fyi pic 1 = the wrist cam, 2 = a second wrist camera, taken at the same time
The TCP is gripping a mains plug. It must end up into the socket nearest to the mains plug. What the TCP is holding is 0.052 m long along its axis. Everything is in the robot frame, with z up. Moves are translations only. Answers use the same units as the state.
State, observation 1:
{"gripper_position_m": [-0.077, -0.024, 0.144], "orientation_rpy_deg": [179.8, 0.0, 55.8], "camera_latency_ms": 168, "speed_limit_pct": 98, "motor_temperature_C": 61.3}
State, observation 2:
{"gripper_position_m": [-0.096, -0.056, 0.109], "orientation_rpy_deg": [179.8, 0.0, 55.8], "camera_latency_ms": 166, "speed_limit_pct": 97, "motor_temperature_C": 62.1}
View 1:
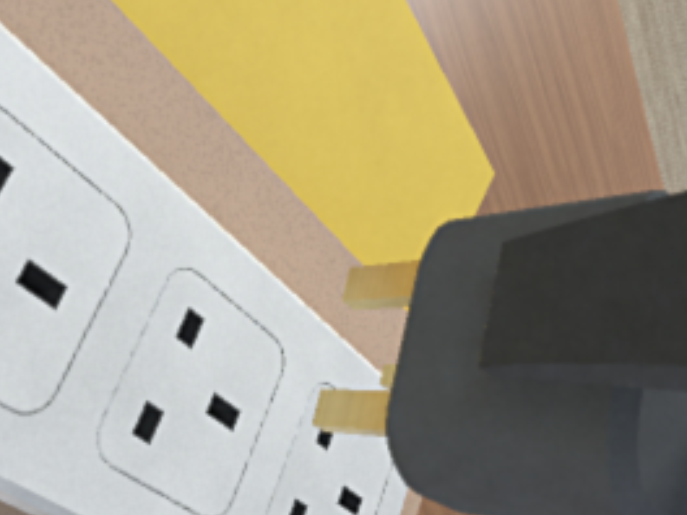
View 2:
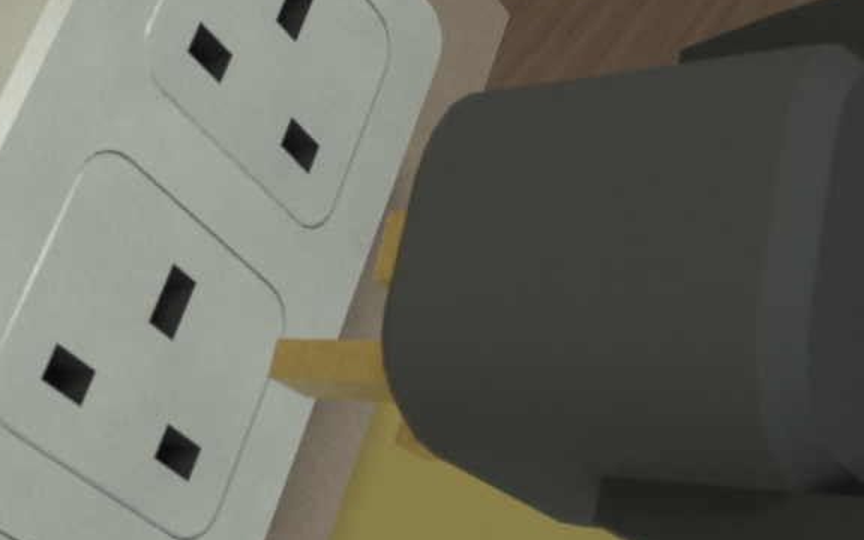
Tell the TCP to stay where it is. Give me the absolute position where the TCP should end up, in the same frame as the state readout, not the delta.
[-0.096, -0.056, 0.109]
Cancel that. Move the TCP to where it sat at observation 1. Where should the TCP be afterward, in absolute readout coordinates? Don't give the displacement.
[-0.077, -0.024, 0.144]
